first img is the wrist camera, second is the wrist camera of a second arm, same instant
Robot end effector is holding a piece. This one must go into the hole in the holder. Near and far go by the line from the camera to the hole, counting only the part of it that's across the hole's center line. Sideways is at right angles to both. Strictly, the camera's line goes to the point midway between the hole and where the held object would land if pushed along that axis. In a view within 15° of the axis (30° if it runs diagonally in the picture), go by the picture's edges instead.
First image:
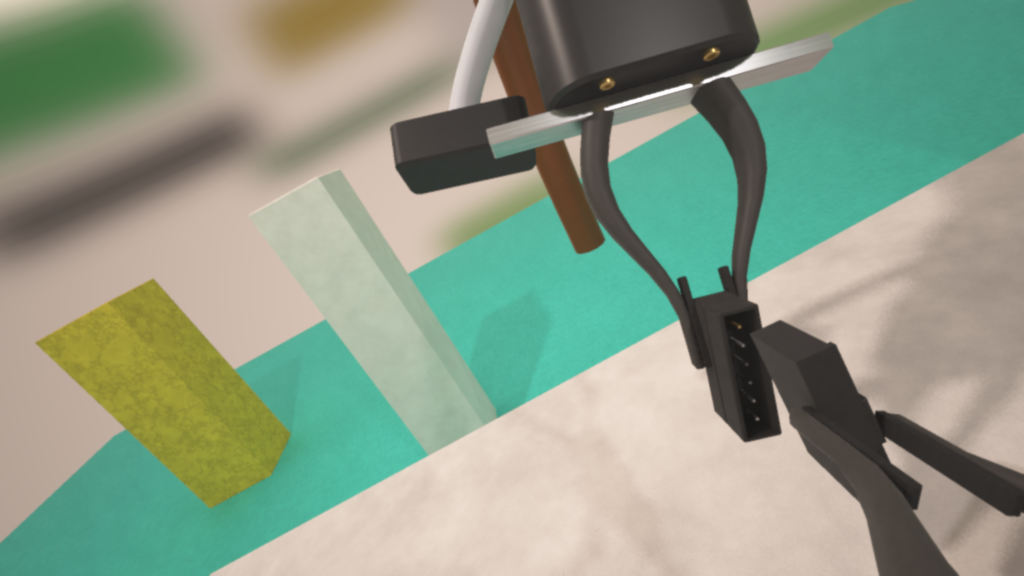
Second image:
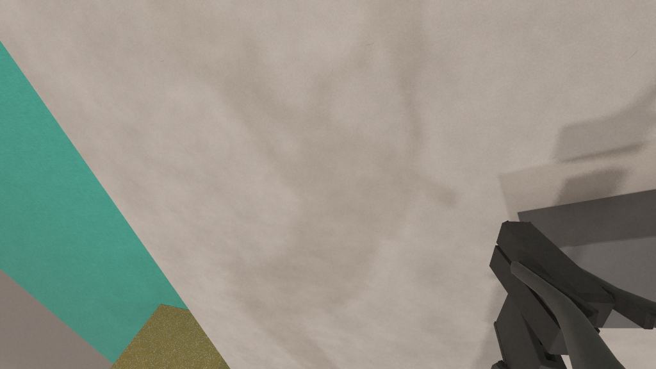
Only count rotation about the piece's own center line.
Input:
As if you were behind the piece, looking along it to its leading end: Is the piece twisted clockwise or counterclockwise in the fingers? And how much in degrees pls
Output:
Counterclockwise, 31.2°
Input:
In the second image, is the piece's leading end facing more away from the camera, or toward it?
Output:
Toward
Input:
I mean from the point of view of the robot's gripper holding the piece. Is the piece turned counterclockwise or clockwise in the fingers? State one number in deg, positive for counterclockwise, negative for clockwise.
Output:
+31.2
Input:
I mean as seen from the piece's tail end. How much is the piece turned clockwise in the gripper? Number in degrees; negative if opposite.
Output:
-31.2
